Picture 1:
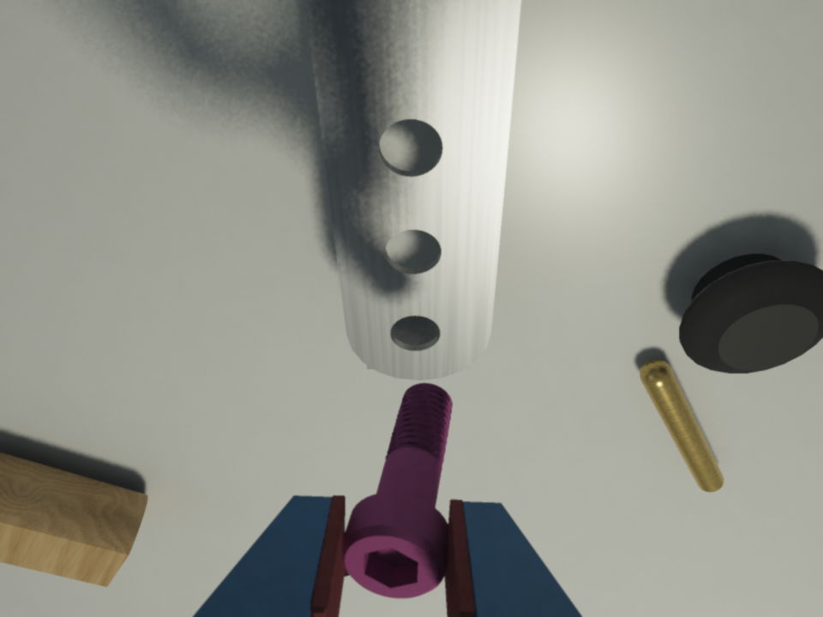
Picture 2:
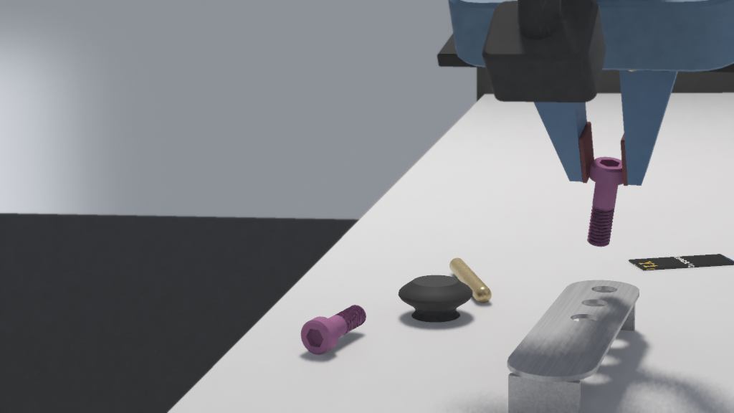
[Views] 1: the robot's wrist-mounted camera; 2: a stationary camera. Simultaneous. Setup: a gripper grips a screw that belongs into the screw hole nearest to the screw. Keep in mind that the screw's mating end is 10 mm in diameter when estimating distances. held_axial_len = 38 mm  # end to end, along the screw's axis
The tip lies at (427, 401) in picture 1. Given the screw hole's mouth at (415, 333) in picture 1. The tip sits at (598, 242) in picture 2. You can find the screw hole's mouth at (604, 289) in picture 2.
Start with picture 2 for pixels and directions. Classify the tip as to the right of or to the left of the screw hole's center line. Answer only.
left
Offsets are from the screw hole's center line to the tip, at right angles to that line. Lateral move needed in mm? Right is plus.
3 mm
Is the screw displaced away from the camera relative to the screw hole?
No
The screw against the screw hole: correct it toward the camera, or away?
away
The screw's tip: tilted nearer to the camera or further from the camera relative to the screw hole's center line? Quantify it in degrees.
13.3° further
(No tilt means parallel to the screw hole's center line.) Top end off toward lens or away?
toward
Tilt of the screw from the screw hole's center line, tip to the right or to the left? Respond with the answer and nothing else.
left
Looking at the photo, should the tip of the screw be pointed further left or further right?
It should be pointed further right.
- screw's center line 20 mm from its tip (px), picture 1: (410, 477)
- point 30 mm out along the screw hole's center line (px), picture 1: (415, 447)
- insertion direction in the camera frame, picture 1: [0.01, -0.68, 0.73]
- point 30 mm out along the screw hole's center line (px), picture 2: (605, 223)
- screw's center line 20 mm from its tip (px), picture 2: (604, 200)
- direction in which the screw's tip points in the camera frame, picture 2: [-0.04, 0.90, 0.43]
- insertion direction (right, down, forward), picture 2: [0.02, 0.98, 0.19]
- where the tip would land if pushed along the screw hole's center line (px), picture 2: (597, 290)
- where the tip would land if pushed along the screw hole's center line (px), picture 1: (426, 322)
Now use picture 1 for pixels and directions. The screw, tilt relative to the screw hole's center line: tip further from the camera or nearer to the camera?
further
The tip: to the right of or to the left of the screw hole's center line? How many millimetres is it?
2 mm right
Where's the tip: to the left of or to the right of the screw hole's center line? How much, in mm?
2 mm right
